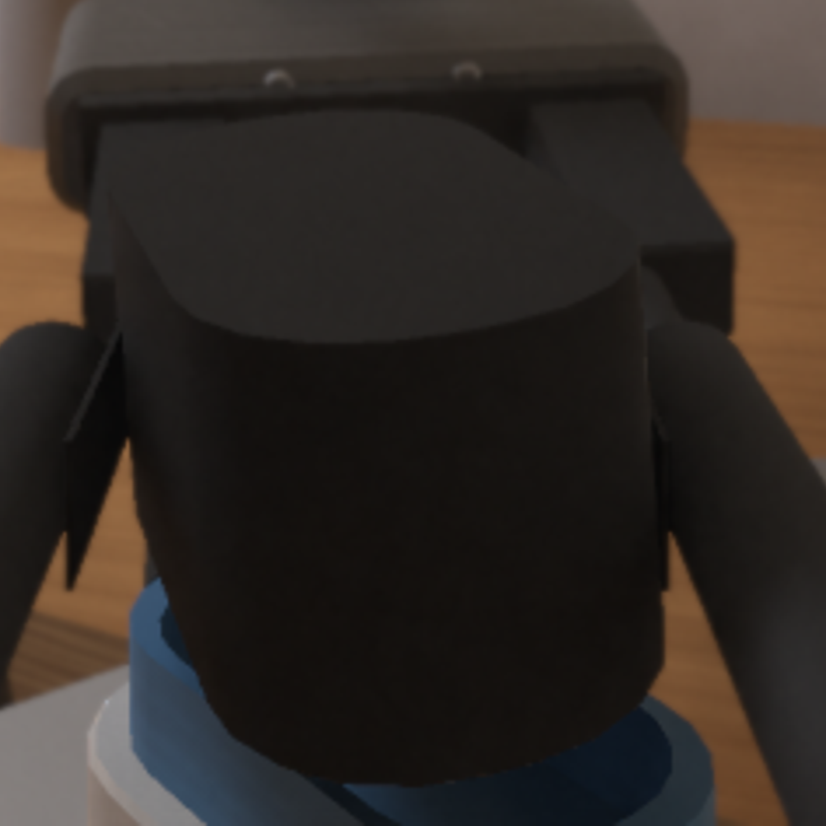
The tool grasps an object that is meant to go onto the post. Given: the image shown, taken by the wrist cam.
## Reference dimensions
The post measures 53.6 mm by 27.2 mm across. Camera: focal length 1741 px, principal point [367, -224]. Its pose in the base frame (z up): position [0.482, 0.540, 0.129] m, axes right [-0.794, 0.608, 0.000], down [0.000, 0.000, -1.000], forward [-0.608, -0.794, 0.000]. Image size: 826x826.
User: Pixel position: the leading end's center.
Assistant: [373, 555]
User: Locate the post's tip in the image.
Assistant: [397, 677]
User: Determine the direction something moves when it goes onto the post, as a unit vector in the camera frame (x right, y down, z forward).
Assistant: [0.00, 1.00, 0.00]
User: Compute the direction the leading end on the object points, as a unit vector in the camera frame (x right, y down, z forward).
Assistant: [0.08, 1.00, 0.05]
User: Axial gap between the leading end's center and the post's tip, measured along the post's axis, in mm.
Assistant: 8.5 mm
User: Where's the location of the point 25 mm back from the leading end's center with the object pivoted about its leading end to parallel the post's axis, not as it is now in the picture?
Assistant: [373, 236]
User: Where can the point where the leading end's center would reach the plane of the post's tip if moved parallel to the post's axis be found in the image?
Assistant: [373, 663]
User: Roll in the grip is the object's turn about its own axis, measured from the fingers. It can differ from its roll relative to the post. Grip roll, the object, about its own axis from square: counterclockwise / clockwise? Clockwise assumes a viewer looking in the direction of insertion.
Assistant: Counterclockwise
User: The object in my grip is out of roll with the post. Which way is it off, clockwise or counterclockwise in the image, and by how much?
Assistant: Clockwise, by 20°.
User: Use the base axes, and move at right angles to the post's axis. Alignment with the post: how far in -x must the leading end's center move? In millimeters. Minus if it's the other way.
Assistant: 0.2
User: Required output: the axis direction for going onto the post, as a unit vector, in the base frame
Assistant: [0.00, 0.00, -1.00]
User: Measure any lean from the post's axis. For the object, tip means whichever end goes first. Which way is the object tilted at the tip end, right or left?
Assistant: Right
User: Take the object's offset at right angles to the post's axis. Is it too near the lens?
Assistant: No
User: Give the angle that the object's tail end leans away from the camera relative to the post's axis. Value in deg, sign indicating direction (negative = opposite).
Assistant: -3
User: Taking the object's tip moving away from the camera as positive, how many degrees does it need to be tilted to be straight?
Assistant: -3°
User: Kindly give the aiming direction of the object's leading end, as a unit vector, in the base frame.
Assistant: [-0.09, 0.00, -1.00]
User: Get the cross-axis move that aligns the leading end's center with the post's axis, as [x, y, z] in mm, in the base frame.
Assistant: [-0.2, 2.8, 0.0]
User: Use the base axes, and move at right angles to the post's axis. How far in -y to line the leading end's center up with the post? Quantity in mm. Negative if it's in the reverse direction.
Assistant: -2.8
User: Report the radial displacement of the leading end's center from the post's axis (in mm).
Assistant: 2.8 mm
